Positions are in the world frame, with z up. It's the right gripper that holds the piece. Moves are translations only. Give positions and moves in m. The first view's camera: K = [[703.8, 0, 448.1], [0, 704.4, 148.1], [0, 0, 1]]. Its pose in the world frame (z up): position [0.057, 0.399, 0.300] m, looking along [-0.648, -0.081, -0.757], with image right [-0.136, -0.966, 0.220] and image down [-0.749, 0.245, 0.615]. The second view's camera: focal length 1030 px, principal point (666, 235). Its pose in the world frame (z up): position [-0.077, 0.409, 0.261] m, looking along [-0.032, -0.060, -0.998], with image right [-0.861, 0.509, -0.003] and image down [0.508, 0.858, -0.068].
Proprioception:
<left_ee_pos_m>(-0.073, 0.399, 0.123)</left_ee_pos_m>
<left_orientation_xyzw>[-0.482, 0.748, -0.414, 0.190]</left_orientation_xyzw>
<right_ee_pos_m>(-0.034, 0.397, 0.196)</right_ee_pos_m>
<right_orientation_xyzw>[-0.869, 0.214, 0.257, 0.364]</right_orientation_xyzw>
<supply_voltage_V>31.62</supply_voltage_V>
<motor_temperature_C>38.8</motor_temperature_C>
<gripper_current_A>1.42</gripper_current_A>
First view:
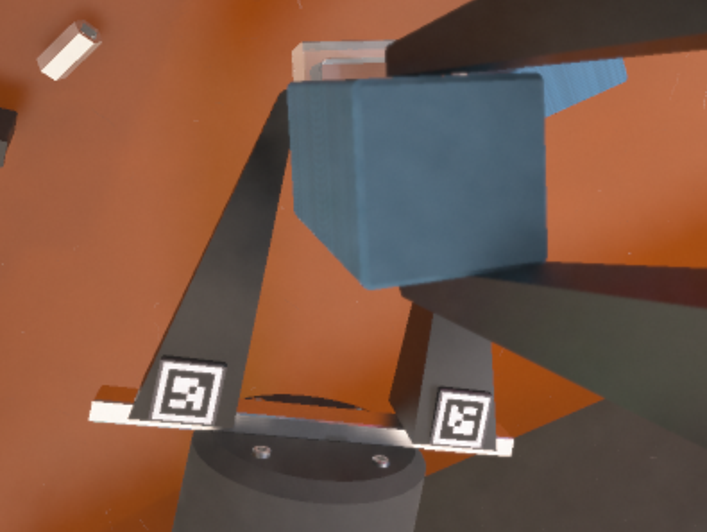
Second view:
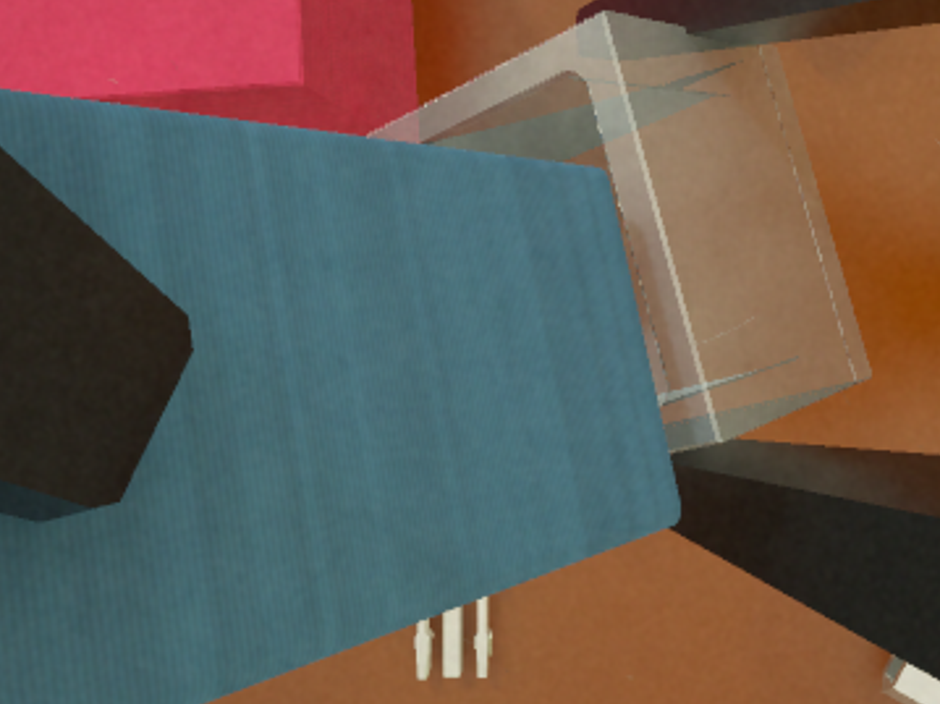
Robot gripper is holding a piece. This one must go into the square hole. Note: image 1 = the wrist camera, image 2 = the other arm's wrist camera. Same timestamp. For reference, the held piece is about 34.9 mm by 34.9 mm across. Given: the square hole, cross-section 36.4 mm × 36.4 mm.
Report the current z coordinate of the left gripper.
0.123 m
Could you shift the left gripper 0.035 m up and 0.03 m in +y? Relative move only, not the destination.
(0.000, 0.030, 0.035)
